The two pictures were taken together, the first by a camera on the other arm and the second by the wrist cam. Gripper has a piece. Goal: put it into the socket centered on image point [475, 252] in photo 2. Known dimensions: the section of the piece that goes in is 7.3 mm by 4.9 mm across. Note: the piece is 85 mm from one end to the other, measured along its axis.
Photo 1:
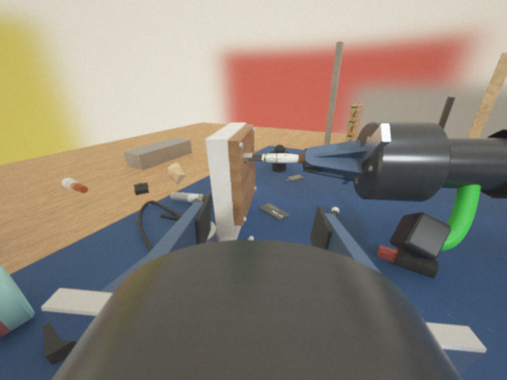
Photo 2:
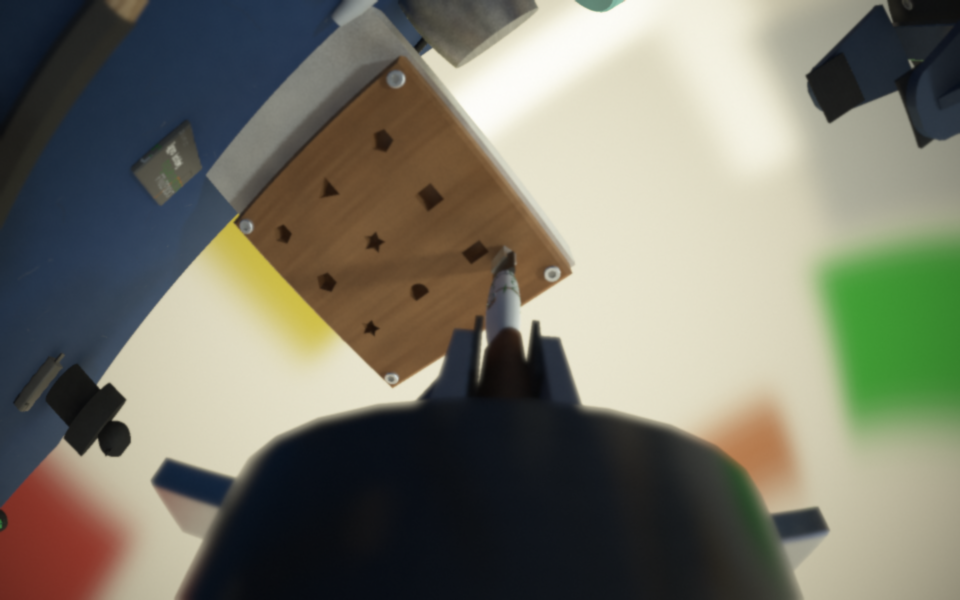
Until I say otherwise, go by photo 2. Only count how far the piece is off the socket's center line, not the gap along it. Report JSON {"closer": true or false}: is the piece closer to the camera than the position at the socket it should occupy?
{"closer": false}

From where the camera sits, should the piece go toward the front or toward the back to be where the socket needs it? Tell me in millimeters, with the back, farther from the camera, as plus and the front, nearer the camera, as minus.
-0.8 mm

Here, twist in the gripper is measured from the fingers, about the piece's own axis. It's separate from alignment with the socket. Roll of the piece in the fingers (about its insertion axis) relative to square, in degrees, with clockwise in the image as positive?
31°

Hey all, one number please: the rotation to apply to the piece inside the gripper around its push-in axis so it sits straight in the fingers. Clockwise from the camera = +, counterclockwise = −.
-31°

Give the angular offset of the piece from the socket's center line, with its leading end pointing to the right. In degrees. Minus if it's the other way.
0

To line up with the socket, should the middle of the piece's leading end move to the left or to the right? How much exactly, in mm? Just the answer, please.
9.8 mm left

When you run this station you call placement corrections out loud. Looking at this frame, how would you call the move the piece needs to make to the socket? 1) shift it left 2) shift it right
1

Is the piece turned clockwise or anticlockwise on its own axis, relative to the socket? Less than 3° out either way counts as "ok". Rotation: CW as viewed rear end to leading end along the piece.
Anticlockwise

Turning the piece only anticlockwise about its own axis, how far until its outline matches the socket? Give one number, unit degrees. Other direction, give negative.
-17

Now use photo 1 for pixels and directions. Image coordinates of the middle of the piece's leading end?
(243,157)

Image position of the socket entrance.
(244,161)

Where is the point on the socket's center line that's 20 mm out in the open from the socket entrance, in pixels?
(263,162)

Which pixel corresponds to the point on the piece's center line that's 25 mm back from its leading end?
(268,157)

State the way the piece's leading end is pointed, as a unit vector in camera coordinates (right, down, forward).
[-0.99, -0.05, 0.15]

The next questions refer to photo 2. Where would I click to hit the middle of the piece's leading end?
(503,257)

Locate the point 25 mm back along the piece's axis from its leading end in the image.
(503,289)

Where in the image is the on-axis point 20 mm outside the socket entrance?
(471,277)

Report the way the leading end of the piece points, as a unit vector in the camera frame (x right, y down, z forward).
[0.04, -0.46, 0.89]

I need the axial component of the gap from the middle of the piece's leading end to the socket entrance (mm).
0.1

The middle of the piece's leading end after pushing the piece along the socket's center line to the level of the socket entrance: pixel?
(503,256)

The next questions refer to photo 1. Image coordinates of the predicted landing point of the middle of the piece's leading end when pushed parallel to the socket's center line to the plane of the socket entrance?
(243,157)
